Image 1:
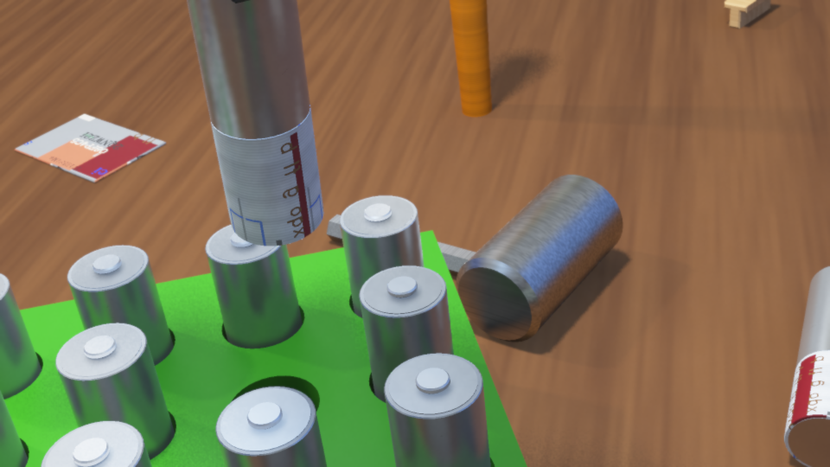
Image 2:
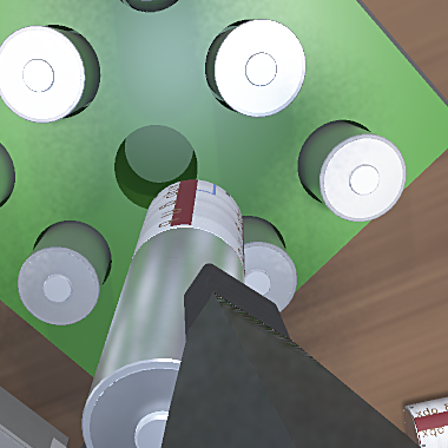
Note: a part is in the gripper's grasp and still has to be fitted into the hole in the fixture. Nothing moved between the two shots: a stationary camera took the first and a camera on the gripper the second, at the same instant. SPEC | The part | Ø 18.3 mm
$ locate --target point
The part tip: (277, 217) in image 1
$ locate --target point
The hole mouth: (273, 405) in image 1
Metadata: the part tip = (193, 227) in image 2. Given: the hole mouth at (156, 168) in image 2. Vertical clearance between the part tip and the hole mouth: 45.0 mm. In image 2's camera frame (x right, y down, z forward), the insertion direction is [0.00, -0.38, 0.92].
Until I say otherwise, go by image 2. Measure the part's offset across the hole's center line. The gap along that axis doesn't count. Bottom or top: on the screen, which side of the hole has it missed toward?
bottom
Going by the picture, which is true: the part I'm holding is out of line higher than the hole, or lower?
lower
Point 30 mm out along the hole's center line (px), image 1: (248, 293)
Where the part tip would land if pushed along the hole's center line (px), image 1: (312, 390)
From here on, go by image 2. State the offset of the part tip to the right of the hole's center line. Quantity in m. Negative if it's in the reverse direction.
0.0079
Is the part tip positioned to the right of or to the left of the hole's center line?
Right
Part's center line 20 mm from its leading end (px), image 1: (264, 133)
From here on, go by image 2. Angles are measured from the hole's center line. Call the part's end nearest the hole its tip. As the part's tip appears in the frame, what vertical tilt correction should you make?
Tip tilted down
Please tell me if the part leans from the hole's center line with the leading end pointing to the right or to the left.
Right
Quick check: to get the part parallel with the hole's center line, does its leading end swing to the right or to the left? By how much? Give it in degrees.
4.2° left
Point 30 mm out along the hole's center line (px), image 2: (152, 189)
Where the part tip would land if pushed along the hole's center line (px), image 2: (188, 186)
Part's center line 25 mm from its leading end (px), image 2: (186, 282)
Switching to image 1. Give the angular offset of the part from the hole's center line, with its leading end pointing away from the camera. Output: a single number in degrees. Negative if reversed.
8.1
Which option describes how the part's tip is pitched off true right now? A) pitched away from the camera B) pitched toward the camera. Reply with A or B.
A
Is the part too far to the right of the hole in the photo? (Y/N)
Y
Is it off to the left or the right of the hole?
right
